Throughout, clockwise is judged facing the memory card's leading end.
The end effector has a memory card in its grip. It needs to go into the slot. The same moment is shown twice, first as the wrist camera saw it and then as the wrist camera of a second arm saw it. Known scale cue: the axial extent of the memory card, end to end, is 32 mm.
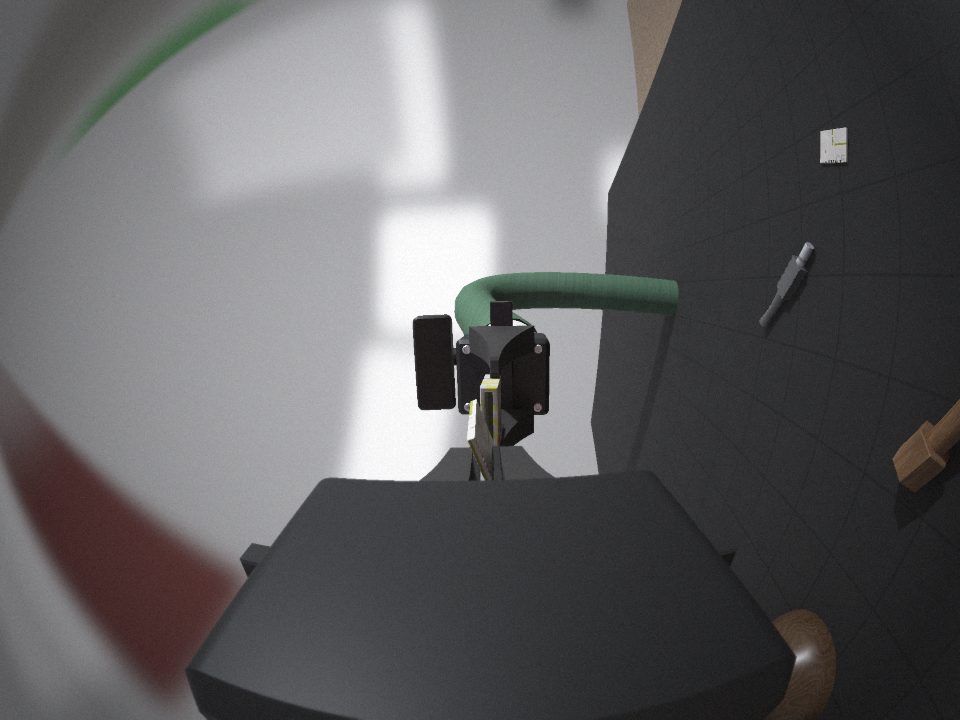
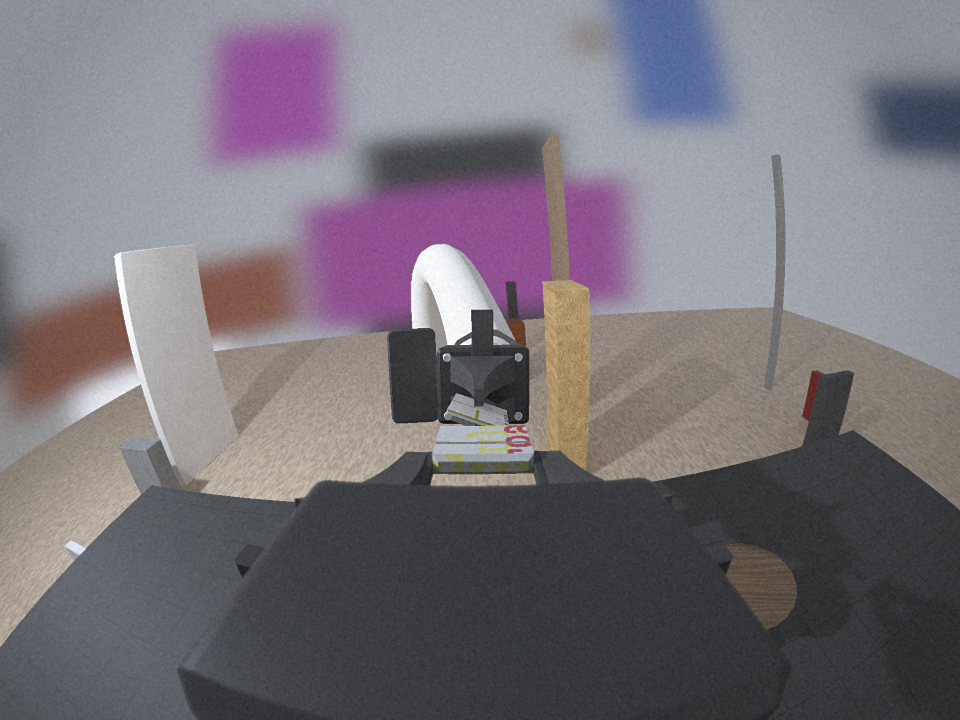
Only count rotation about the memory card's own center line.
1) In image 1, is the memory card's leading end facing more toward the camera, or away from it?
away
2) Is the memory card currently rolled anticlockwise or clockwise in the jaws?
clockwise
